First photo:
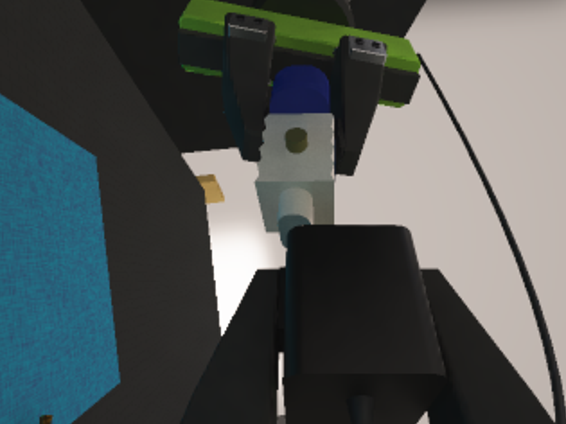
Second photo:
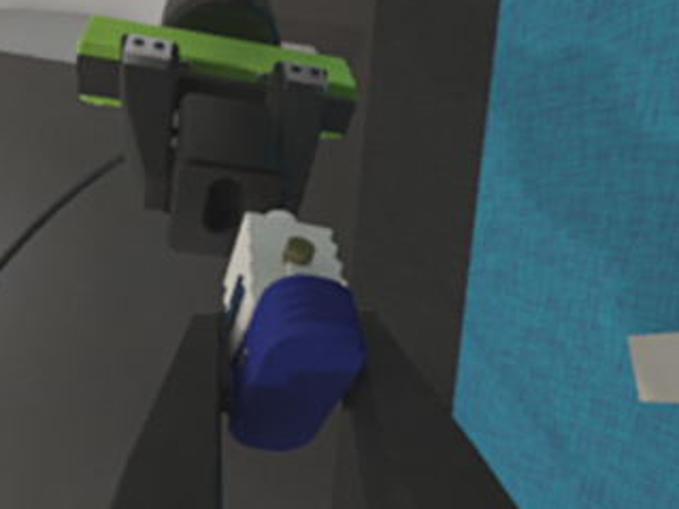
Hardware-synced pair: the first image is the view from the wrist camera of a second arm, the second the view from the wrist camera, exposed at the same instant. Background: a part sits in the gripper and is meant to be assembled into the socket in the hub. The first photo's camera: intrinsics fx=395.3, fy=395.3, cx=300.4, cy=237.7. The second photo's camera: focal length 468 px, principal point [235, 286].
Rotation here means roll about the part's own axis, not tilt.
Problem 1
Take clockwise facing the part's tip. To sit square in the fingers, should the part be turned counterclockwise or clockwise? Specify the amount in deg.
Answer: 14 degrees clockwise
